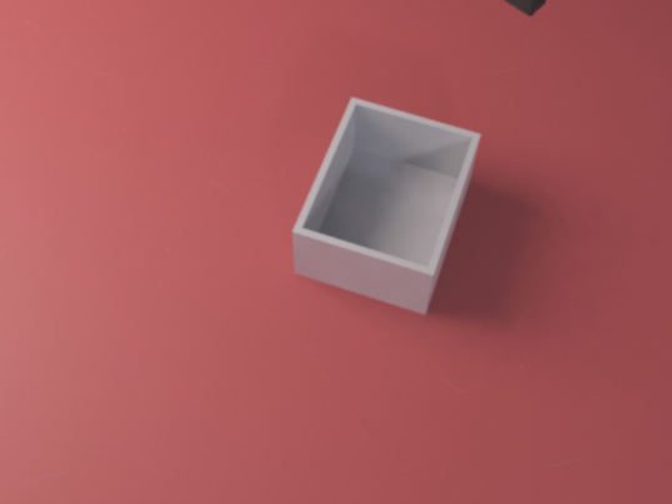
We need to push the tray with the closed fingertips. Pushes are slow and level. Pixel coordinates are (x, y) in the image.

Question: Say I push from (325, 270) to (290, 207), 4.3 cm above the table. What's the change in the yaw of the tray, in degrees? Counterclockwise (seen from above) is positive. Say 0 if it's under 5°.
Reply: -22
